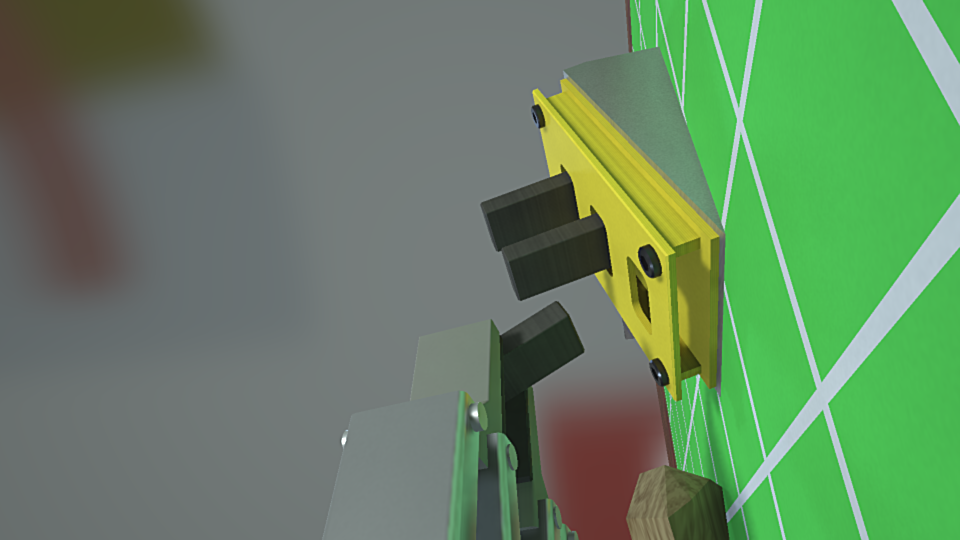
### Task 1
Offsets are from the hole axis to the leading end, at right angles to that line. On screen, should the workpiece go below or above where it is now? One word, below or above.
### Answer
above
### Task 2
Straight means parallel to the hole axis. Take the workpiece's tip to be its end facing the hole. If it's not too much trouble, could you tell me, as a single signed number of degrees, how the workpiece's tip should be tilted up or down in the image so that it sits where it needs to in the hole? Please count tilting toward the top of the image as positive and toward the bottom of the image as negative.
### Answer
-11°
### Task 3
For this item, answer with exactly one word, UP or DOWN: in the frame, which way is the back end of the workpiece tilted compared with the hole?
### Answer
DOWN
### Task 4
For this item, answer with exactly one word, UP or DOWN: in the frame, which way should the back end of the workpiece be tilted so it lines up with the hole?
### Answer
UP
